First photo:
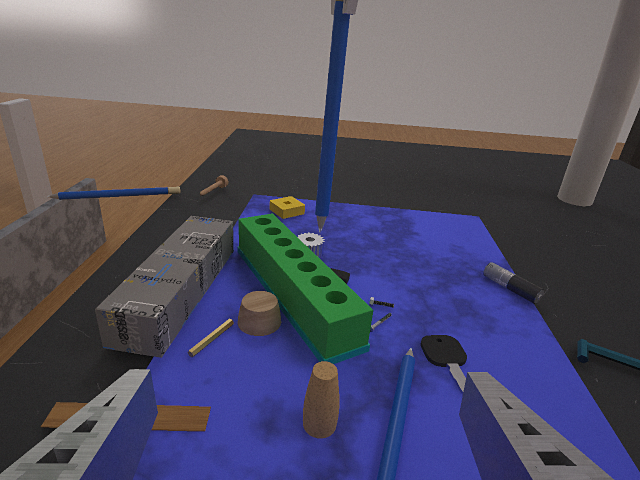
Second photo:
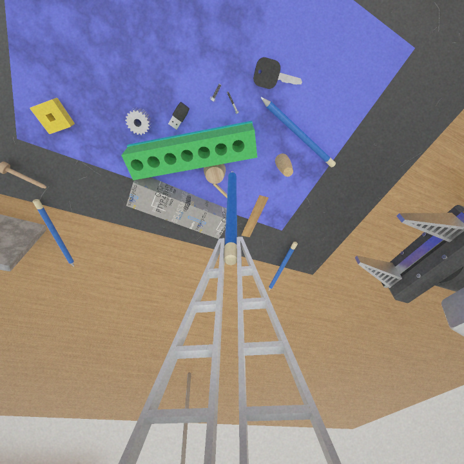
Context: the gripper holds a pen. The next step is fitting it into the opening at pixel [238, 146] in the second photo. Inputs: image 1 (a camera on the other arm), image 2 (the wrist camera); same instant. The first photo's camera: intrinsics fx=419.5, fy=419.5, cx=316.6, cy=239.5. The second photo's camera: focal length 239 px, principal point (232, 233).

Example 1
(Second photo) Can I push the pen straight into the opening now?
Not yet. Tilt the pen's tail end 3° to the right and 3° further from the camera, pivoting on its leading end. Shift the pen 11.8 mm to the right and 9.6 mm nearer to the camera. Then push it straight in.
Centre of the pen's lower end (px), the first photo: (320, 232)
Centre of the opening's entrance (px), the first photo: (336, 297)
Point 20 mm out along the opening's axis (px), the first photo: (339, 271)
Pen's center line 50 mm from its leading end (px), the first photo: (327, 153)
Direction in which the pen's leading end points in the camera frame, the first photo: [-0.09, 0.92, 0.39]
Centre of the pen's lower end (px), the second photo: (232, 171)
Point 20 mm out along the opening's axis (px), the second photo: (239, 152)
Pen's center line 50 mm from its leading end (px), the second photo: (232, 192)
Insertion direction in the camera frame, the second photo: [-0.06, -0.63, 0.77]
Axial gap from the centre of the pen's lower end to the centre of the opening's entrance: 45.0 mm
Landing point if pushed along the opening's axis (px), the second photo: (230, 155)
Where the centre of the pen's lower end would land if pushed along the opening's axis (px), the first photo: (315, 291)
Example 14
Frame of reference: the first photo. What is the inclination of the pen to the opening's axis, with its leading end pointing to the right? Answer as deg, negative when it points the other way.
-1
